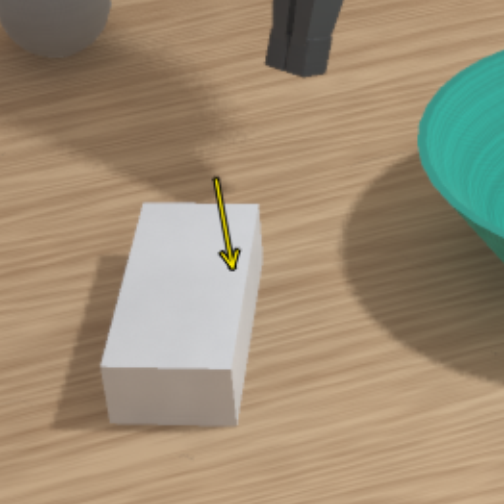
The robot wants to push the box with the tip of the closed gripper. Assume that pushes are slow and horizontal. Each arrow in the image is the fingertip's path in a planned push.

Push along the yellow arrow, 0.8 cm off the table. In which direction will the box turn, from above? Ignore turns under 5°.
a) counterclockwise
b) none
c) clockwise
c
